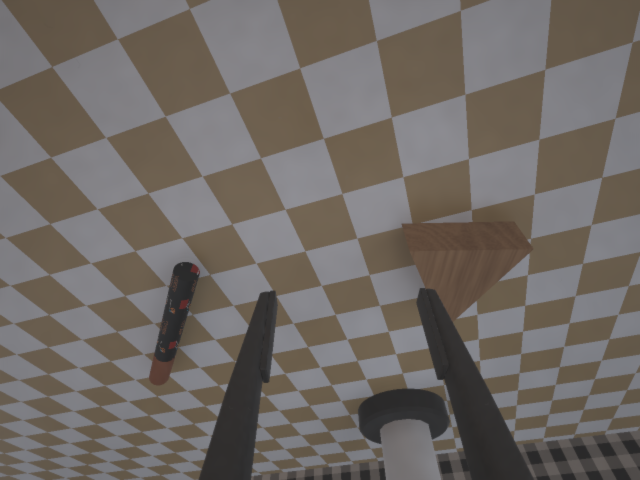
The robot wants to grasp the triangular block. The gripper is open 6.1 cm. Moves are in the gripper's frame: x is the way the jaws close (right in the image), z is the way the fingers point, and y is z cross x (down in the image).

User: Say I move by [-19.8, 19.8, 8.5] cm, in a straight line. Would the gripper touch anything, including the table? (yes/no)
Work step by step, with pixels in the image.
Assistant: Path of the gripper's tip: [347, 296] to [136, 365]
Height above the table: 6.4 cm to -2.1 cm
After 22.1 cm, a finger hits the table at [197, 353].
Answer: yes

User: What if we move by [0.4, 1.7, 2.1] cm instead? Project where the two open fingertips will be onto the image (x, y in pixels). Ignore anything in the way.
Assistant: [292, 288] and [411, 286]

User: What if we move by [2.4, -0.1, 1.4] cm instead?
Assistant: [332, 271] and [464, 269]

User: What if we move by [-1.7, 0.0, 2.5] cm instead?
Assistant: [247, 258] and [372, 256]

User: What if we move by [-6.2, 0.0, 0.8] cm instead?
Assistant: [142, 285] and [276, 283]
